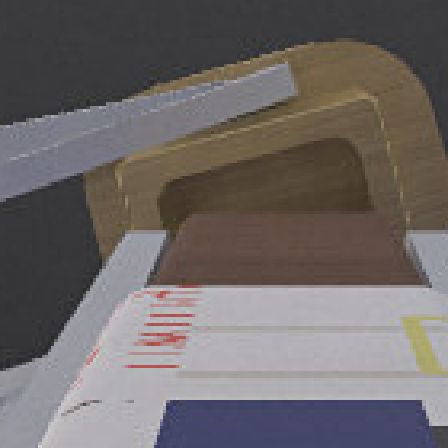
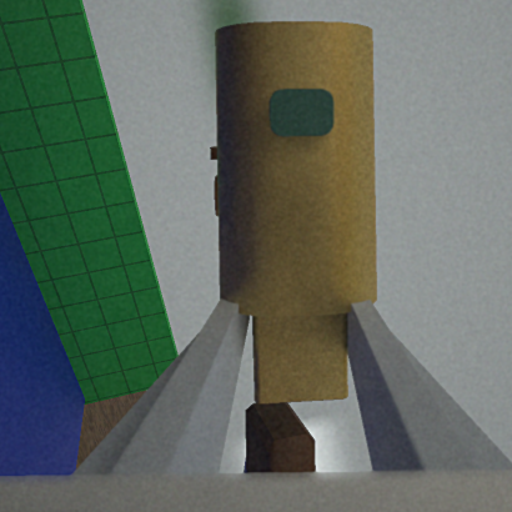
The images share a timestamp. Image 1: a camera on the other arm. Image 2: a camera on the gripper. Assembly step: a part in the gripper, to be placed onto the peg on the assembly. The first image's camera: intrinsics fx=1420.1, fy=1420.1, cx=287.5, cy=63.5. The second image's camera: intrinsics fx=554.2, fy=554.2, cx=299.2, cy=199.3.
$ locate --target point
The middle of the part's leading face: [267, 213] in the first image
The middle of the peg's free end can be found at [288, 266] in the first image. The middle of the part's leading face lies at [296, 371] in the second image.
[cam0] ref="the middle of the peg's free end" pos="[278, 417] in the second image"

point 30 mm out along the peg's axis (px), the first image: [288, 223]
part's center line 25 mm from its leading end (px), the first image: [269, 187]
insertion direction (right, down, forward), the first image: [0.00, 0.04, -1.00]
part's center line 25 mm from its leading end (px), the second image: [294, 268]
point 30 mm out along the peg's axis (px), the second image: [276, 296]
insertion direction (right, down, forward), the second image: [0.01, 0.99, 0.12]
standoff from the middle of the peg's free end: 12.0 mm
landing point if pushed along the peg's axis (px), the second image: [296, 419]
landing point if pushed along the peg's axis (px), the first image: [265, 229]
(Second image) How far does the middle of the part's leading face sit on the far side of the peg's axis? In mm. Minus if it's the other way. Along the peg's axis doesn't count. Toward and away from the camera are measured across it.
-1.0
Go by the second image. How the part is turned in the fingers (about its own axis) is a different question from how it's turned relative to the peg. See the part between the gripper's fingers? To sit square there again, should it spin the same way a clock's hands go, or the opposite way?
It should spin the same way as a clock's hands, by 4°.
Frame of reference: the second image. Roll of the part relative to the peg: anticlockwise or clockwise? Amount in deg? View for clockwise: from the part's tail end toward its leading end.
15 deg clockwise
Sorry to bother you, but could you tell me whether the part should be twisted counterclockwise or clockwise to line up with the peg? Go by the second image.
Counterclockwise
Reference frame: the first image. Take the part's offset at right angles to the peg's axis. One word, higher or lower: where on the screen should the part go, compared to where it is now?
lower
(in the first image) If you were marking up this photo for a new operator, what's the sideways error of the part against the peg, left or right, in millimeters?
Left, 2.4 mm
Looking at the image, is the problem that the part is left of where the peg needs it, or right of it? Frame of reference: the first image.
It's left of it.
